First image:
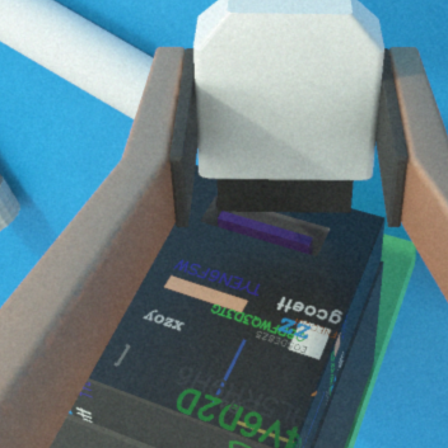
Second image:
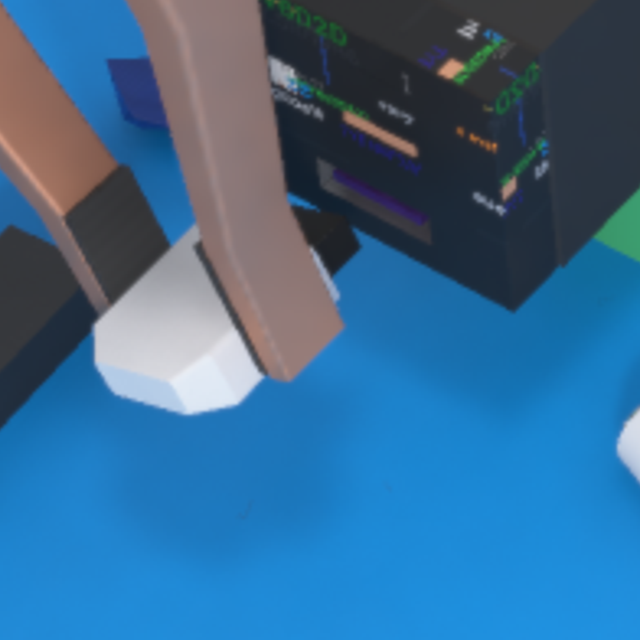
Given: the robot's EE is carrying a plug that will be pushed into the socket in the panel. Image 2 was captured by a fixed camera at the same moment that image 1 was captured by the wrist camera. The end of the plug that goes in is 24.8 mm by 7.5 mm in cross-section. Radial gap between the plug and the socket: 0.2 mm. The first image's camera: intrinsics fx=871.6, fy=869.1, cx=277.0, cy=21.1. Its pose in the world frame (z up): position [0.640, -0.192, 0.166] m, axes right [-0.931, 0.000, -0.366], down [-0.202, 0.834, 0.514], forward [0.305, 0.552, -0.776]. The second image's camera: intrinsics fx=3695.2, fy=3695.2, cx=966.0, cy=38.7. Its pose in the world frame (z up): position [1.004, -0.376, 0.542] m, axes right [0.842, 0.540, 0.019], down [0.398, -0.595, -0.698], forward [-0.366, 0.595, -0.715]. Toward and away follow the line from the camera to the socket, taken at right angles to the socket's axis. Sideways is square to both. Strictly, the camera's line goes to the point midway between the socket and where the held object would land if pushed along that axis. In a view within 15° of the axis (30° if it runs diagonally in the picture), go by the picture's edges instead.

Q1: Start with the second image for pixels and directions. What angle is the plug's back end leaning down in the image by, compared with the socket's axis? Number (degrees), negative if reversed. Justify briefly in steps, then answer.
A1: Tip at [306, 220]
30 mm back along its center line: [193, 335]
If it were straight, that would be at [192, 330]
The difference has a component of 4.5 px down in the image
At about 5.9 px/mm, that's 4.5 / 5.9 = 0.8 mm
Its back end leans asin(0.8 / 30) = 2° that way, so its tip points up in the image
Answer: 2
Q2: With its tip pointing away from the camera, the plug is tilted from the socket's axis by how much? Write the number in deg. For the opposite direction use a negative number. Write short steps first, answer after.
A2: Tip at [306, 220]
30 mm back along its center line: [193, 335]
If it were straight, that would be at [192, 330]
The difference has a component of 2.9 px farther from the camera
At about 2.55 px/mm, that's 2.9 / 2.55 = 1.1 mm
Its back end leans asin(1.1 / 30) = 2° that way, so its tip points closer to the camera
Answer: -2
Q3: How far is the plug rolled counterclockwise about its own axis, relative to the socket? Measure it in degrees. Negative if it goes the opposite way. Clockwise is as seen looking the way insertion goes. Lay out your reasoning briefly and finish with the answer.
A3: Across its tip, its midline runs from [297, 204] to [314, 235]
Matched to the socket, that would run from [303, 206] to [309, 233]
So it's rolled about 21° counterclockwise
Answer: 21
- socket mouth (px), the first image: [264, 224]
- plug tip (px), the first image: [284, 199]
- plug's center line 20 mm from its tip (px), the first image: [286, 115]
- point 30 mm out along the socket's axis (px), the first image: [263, 109]
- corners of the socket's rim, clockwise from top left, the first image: [216, 195], [330, 228], [317, 256], [199, 221]
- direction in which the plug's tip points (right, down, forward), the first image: [-0.02, 0.86, 0.52]
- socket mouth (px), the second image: [374, 201]
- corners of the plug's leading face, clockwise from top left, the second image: [250, 193], [345, 215], [363, 247], [267, 224]
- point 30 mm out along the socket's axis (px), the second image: [263, 309]
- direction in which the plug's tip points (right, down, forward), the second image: [0.54, -0.63, 0.56]
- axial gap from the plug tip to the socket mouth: 11.8 mm
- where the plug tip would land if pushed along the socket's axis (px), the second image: [349, 178]
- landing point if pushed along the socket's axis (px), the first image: [284, 242]
